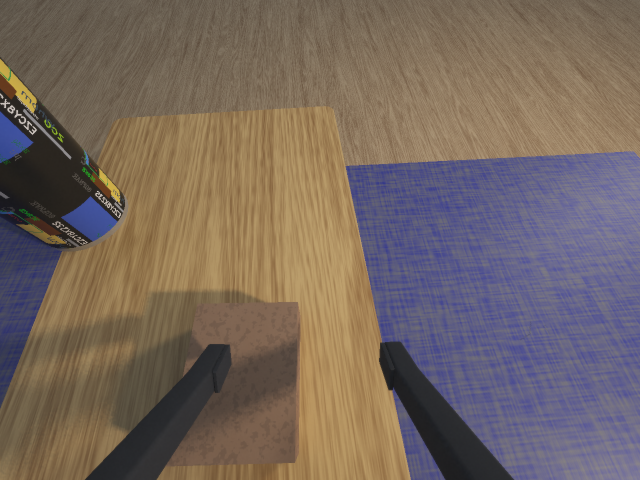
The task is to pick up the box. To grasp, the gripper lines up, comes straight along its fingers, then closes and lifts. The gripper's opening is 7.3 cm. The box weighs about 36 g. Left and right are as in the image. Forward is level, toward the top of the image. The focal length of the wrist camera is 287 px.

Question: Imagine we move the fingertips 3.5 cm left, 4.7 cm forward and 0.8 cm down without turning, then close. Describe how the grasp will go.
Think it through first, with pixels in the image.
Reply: Open fingertips: (188, 272) and (311, 271)
Their height above the table: 3.9 cm
Way in: clear.
Between the pads: nothing. They close 1.1 cm to the side of it.
Answer: The fingers miss it, and close on air.

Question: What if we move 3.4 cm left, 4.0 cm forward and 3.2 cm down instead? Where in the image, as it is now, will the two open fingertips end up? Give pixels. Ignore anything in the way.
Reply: (201, 296) and (312, 295)

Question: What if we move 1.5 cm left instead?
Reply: (199, 353) and (348, 351)
